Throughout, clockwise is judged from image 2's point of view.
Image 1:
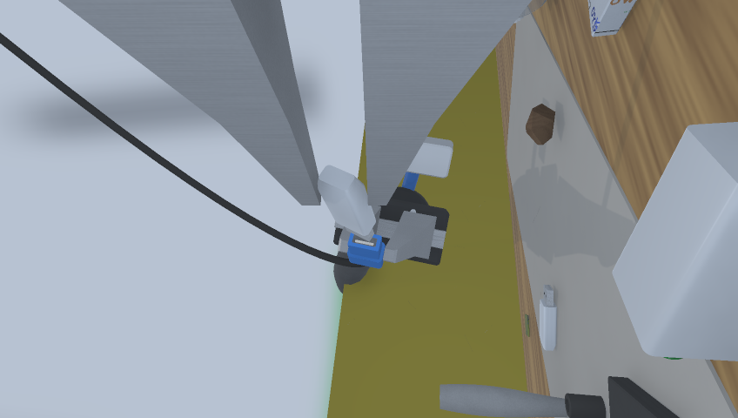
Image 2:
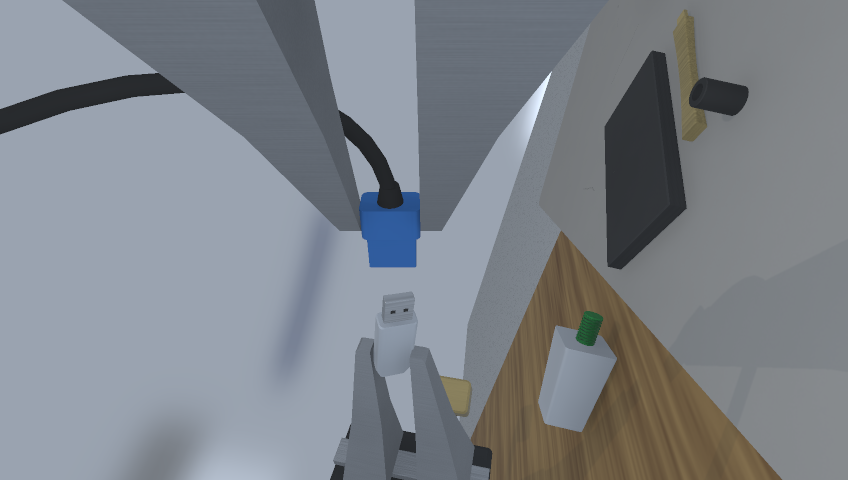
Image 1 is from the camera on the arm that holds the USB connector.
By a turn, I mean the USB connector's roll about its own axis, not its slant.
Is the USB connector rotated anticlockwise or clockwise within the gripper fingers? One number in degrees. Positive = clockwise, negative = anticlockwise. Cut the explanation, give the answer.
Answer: -30

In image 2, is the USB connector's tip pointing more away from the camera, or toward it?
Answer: toward

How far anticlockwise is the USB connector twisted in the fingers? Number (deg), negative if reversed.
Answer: +30
